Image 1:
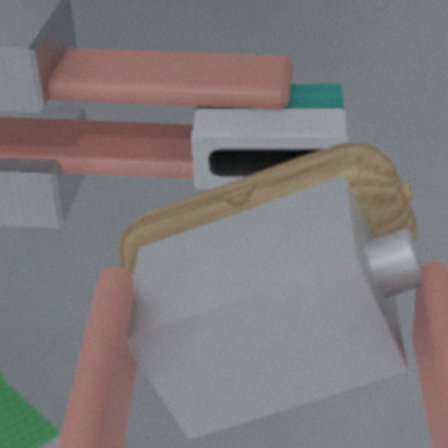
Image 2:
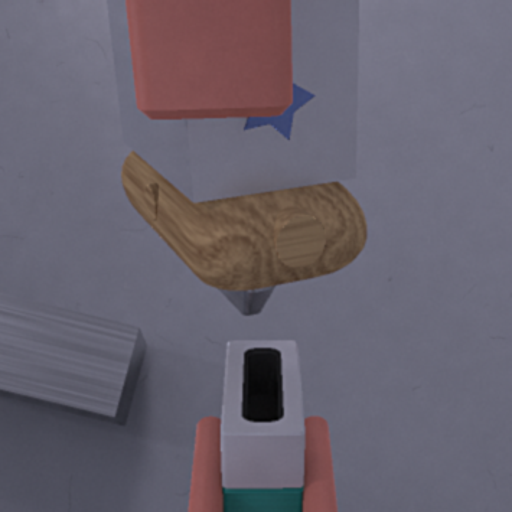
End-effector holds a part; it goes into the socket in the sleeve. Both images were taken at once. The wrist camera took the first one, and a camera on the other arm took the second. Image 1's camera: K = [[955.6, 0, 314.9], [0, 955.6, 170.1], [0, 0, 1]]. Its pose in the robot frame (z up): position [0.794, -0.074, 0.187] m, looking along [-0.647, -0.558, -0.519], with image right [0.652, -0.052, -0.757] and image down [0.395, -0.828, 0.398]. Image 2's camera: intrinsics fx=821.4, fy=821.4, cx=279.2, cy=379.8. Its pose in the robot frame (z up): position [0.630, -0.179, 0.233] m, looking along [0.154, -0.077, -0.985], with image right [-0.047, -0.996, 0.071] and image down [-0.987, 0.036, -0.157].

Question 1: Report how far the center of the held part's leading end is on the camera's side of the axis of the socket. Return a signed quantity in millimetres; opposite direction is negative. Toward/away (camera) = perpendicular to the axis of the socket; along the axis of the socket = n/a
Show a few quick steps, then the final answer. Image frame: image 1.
Image 1: tip at (267, 191), socket at (270, 162)
Image 2: tip at (237, 298), socket at (262, 382)
Let g be the gap along the axis, d the offset away from image 1's camera, and s the offset to the right in image 1
s ≈ -0.3 mm
In image 1 it looks 5.7 mm out along the axis: 0.55 g + 0.83 d = 5.7
In image 2 it looks 14.4 mm out along the axis: 0.86 g - 0.02 d + 0.5 s = 14.4
Solving: g = 16.8 mm, d = -4.3 mm
=> 4.3

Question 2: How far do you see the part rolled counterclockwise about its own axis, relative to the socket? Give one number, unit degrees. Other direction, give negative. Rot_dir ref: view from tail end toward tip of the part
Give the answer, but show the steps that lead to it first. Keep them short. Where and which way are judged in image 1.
Across its tip, its midline runs from (233, 203) to (303, 178)
Matched to the socket, that would run from (229, 191) to (305, 190)
So it's rolled about 22° counterclockwise
=> 22

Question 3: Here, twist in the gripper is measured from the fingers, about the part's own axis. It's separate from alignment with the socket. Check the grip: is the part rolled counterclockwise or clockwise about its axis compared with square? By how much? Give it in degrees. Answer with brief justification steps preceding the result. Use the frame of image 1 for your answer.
Across its tip, its midline runs from (233, 203) to (303, 178)
Square in the fingers, that would run from (229, 191) to (305, 190)
So it's rolled about 22° counterclockwise
=> Counterclockwise, 22°

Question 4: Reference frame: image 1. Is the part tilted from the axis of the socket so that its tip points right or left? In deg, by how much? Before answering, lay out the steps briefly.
Tip at (267, 191)
30 mm back along its center line: (267, 285)
If it were straight, that would be at (265, 290)
The difference has a component of 2.3 px right
At about 5.77 px/mm, that's 2.3 / 5.77 = 0.4 mm
Its tail end leans asin(0.4 / 30) = 1° that way, so its tip points left
=> Left, 1°

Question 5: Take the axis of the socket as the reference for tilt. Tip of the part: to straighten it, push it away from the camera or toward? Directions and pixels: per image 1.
Toward

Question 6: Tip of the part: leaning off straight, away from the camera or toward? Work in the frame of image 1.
Away

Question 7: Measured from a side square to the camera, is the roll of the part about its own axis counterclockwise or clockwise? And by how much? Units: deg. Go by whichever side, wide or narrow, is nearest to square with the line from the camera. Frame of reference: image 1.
Counterclockwise, 23°
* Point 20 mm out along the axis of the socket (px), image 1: (268, 217)
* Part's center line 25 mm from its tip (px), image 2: (228, 150)
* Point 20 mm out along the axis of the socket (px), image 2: (262, 280)
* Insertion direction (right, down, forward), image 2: [-0.01, 0.86, 0.50]
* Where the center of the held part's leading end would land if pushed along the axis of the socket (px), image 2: (238, 382)
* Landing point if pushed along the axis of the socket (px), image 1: (268, 146)

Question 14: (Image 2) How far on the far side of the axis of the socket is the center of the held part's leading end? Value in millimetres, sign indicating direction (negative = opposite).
-0.1

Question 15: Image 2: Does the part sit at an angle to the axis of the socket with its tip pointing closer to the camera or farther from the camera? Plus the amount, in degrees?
Closer, 1°
